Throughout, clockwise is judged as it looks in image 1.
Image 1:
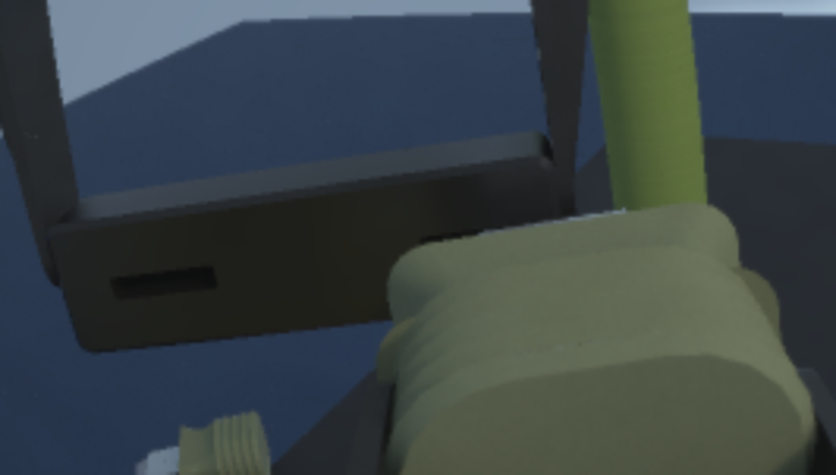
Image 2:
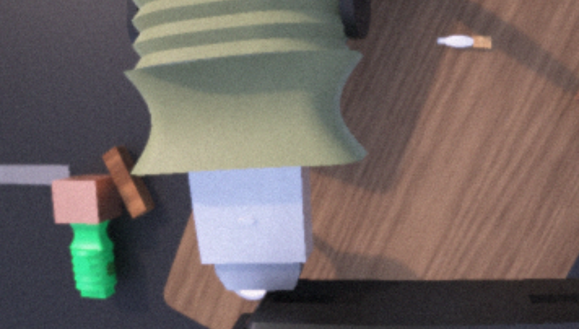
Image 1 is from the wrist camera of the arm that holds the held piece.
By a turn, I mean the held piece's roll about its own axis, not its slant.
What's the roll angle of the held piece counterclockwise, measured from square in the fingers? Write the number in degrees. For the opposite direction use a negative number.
8

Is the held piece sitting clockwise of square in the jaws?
no
